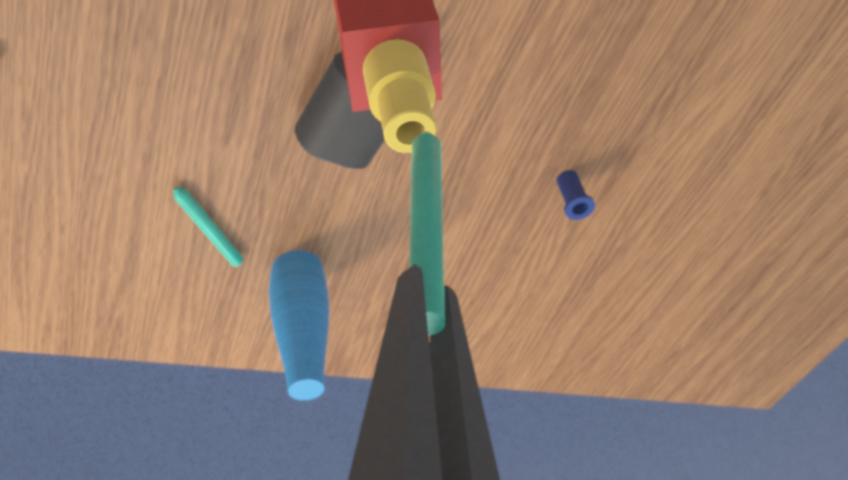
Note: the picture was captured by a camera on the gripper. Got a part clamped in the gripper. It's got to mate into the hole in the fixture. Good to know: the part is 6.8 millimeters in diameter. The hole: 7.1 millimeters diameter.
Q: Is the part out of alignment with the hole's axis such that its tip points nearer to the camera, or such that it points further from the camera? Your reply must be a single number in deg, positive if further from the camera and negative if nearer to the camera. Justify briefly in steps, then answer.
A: If it were straight, the part would be seen about 40° from end-on
It's seen about 38° from end-on
Its rear end leans 40 - 38 = 2° nearer to the camera, so its tip points further from the camera
Final answer: 2

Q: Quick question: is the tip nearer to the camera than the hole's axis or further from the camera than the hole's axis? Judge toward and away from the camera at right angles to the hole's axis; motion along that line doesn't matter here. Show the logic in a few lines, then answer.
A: Tip at (426, 134), hole at (410, 133)
Gap along the axis ≈ 4.9 mm
Pushed straight in, it lands at (423, 121)
Its miss has a component of 8.0 px nearer to the camera
Scale that way ≈ 3.33 px/mm
Offset = 8.0 / 3.33 = 2.4 mm
Final answer: nearer

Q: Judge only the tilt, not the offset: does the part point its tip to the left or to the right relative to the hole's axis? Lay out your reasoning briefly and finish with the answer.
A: Tip at (426, 134)
50 mm back along its center line: (426, 300)
If it were straight, that would be at (470, 299)
The difference has a component of 43.1 px to the left
At about 5.33 px/mm, that's 43.1 / 5.33 = 8.1 mm
Its rear end leans asin(8.1 / 50) = 9° that way, so its tip points to the right
Final answer: right

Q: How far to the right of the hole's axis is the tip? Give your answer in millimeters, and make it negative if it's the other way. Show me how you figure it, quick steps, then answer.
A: Tip at (426, 134), hole at (410, 133)
Gap along the axis ≈ 4.9 mm
Pushed straight in, it lands at (423, 121)
Its miss has a component of 14.8 px to the right
Scale that way ≈ 4.25 px/mm
Offset = 14.8 / 4.25 = 3.5 mm
Final answer: 3.5

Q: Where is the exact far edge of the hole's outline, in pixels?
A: (413, 144)

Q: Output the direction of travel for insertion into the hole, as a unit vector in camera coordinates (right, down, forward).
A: [-0.17, -0.71, 0.68]

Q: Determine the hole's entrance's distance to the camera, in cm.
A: 19.4 cm

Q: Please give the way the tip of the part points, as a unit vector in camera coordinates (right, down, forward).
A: [0.00, -0.71, 0.70]

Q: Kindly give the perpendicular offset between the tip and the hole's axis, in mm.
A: 4.2 mm
